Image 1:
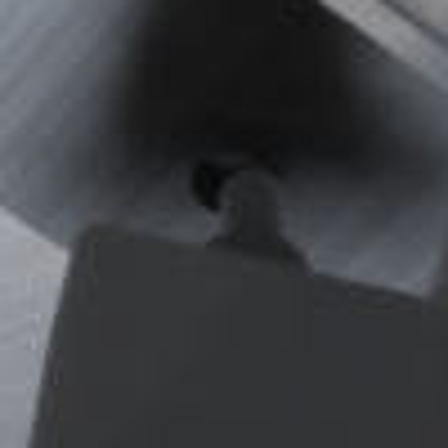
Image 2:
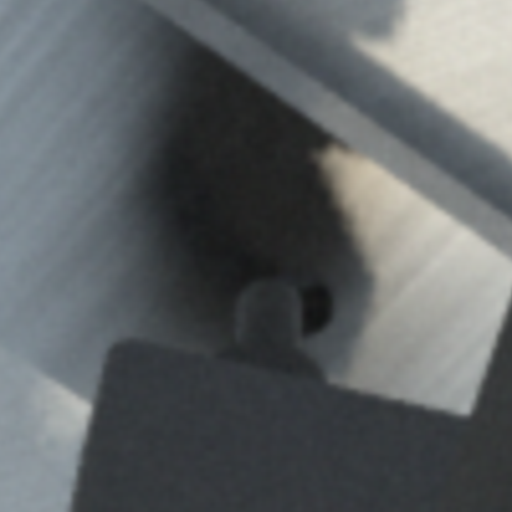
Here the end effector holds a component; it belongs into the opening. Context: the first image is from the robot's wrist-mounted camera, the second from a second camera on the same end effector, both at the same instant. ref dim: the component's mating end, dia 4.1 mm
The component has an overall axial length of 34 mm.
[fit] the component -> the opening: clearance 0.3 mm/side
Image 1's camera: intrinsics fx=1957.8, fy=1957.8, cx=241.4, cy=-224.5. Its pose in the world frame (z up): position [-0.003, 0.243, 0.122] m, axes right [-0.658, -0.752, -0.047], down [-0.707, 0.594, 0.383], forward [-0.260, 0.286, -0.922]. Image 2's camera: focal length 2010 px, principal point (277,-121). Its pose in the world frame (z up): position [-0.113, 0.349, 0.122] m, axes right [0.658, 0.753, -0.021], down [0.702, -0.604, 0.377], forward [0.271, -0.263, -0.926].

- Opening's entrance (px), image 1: (228,184)
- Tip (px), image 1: (253,193)
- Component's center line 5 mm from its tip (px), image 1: (251,237)
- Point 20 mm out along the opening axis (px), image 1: (209,381)
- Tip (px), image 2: (270,303)
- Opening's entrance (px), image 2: (296,305)
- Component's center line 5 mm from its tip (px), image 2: (267,348)
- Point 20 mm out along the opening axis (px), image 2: (292,507)
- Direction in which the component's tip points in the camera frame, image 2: [0.03, -0.38, 0.92]
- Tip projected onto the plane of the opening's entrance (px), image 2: (270,300)
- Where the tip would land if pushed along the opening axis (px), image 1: (253,189)
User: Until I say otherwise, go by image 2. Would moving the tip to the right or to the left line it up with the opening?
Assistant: Right
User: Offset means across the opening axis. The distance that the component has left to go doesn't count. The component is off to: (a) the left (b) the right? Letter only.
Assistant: a
